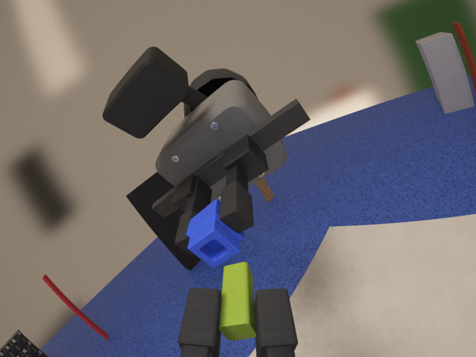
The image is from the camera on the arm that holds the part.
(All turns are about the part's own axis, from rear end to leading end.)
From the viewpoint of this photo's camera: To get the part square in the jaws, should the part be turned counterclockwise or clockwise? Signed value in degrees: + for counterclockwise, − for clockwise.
-18
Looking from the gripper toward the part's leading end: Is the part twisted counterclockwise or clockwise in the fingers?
Counterclockwise
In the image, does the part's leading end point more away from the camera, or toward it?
Away
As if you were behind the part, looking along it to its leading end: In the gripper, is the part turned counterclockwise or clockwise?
Counterclockwise
